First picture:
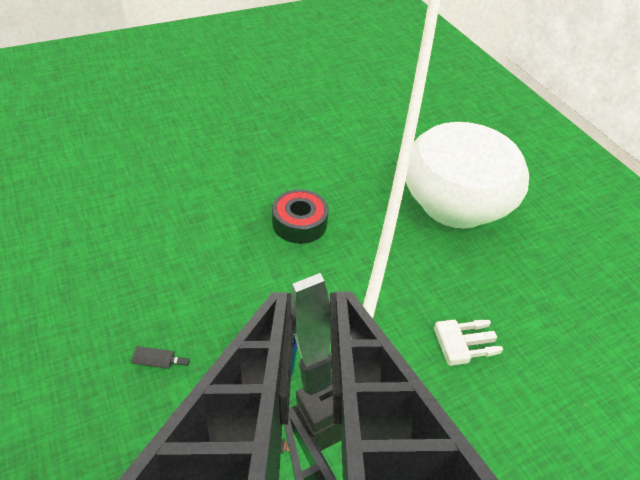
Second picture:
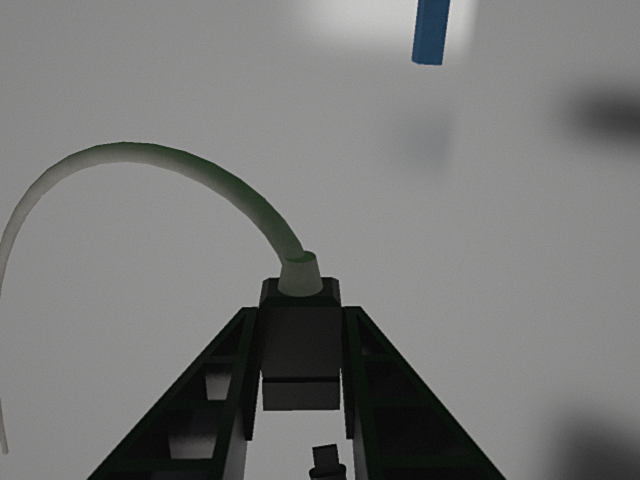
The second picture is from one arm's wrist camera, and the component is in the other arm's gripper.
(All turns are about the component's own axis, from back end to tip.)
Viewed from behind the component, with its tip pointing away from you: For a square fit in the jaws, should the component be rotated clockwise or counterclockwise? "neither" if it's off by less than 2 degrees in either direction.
clockwise

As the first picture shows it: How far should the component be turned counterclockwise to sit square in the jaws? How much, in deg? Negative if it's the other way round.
-22.8

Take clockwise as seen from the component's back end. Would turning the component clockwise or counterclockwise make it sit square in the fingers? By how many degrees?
clockwise, 22.8 degrees

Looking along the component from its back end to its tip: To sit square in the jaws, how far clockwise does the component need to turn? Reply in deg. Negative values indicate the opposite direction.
22.8
